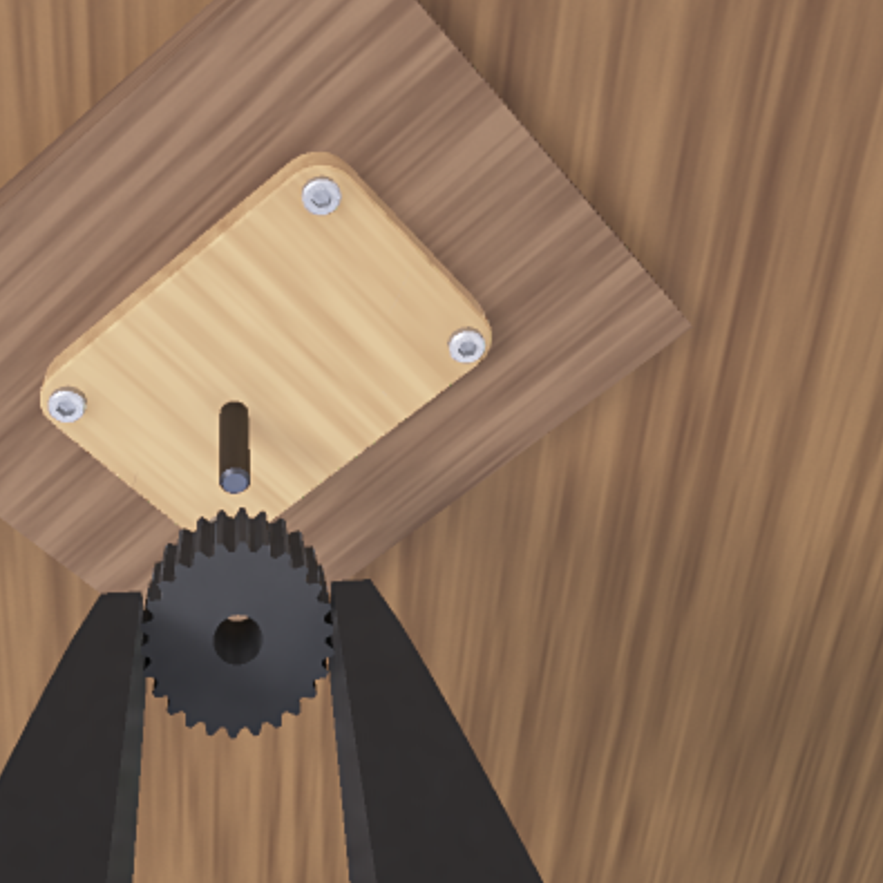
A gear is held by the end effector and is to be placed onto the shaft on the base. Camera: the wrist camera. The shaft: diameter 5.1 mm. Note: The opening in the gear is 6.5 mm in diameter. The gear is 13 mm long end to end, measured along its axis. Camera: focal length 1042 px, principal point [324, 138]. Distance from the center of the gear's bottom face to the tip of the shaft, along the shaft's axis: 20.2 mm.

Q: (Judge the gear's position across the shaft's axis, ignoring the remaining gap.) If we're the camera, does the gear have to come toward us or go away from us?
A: toward us
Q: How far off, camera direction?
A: 3.6 mm too far from the camera.
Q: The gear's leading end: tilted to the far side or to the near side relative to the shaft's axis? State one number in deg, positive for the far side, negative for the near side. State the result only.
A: 22
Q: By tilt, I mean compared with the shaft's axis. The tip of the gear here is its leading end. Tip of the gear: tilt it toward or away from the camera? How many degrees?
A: Toward, 22°
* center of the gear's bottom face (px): [237, 597]
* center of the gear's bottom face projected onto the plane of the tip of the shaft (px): [236, 501]
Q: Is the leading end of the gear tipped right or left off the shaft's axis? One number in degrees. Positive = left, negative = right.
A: 0
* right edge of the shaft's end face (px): [247, 483]
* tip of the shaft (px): [235, 483]
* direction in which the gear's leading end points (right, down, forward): [-0.09, 0.01, 1.00]
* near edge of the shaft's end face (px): [234, 473]
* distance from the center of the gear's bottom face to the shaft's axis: 3.6 mm
